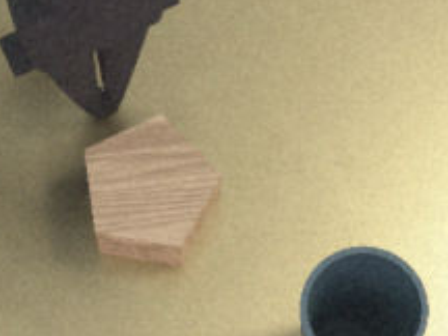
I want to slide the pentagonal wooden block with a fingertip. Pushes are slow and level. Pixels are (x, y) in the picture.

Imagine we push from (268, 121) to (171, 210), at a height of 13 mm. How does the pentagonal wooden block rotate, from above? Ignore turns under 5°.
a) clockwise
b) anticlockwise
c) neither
a
